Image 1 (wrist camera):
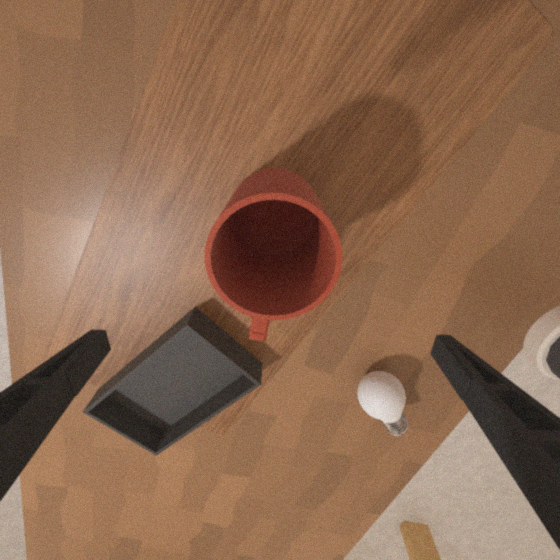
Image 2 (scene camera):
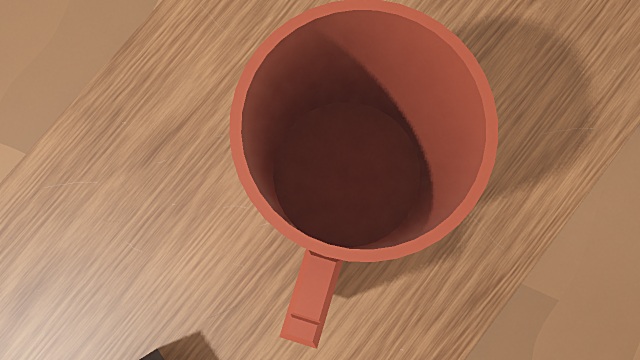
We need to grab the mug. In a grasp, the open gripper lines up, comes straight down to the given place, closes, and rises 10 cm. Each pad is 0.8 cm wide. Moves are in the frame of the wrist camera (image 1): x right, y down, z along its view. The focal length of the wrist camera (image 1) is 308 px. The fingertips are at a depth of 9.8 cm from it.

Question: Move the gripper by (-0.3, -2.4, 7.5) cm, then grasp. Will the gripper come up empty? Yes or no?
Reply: Yes

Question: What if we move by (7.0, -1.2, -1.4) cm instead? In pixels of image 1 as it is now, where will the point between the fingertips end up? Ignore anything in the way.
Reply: (530, 309)

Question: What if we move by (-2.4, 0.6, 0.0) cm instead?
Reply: (197, 360)
